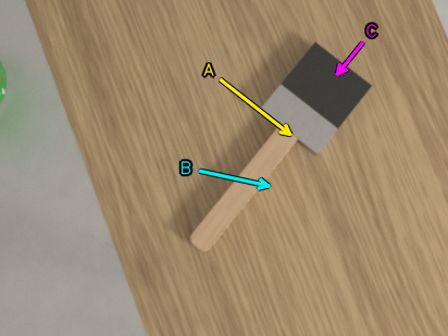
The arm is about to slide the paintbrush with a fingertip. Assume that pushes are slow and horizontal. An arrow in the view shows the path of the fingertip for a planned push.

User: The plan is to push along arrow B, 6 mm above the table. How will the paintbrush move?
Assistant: It slides, and turns counterclockwise by about 20° (seen from above).

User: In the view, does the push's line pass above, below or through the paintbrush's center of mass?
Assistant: Below it

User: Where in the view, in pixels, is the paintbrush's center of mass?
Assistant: [288, 132]

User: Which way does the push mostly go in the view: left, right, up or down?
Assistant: right

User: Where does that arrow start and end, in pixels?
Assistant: From [200, 171] to [268, 185]
